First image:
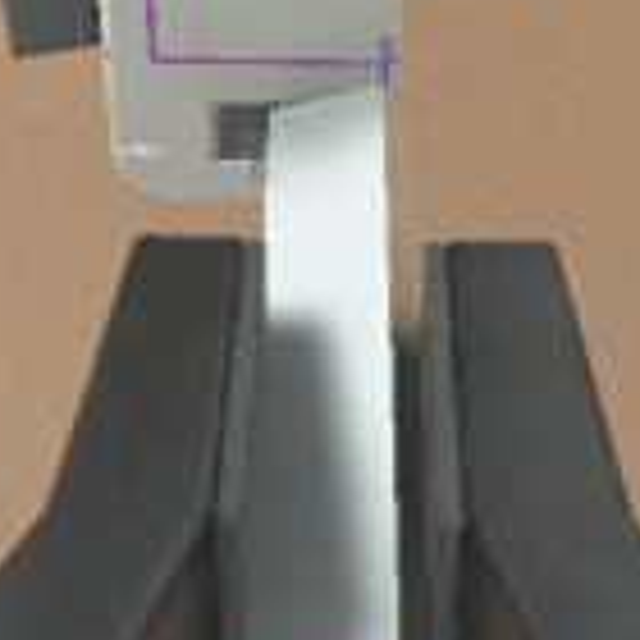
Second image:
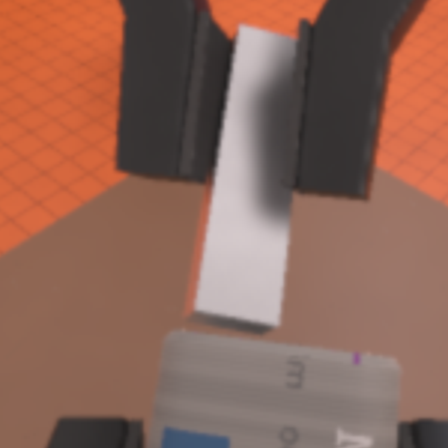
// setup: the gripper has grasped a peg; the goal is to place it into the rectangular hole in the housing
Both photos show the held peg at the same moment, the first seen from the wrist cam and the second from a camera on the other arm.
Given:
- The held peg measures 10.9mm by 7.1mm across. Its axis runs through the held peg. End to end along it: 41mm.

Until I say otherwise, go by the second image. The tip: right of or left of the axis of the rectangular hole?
Left

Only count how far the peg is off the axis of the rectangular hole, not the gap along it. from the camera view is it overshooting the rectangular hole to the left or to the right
to the left

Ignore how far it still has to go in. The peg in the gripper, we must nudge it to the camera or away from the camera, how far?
Away from the camera, 3 mm.

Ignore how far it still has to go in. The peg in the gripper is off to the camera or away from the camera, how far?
To the camera, 3 mm.

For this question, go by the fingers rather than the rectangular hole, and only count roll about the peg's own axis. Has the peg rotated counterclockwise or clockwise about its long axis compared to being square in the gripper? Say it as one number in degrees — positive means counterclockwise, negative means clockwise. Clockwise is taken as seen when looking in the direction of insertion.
23

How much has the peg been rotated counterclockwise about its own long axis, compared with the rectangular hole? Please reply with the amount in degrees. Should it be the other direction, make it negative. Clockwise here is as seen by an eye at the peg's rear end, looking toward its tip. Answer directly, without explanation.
23

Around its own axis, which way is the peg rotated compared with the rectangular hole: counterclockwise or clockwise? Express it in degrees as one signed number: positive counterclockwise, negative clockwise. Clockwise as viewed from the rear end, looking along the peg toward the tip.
23

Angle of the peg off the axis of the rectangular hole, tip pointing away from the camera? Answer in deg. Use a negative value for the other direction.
-10

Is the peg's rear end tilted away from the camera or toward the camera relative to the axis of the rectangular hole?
Away
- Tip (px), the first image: (340, 116)
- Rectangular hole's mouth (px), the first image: (275, 136)
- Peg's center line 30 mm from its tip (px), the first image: (341, 488)
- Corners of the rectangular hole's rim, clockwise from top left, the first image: (213, 105), (336, 107), (335, 166), (216, 163)
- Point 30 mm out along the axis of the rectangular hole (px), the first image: (249, 463)
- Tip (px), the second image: (229, 324)
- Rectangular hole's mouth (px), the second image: (279, 343)
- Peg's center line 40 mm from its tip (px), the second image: (267, 51)
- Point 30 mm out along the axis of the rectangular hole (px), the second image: (303, 119)
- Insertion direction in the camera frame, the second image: [-0.12, 0.93, -0.36]
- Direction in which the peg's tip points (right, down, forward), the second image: [-0.12, 0.84, -0.52]
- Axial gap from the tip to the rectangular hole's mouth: 1 mm
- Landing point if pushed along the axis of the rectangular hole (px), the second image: (228, 336)
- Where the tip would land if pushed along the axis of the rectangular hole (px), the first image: (340, 104)

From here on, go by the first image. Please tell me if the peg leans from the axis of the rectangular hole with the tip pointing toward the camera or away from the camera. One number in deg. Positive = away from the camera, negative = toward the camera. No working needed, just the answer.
-10

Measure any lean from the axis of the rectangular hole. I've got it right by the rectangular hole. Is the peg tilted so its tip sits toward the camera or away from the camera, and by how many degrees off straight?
Tip toward the camera, 10°

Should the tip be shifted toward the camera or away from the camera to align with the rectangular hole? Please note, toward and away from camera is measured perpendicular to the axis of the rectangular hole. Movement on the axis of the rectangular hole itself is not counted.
Away

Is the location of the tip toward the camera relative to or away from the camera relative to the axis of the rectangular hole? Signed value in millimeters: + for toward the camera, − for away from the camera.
4
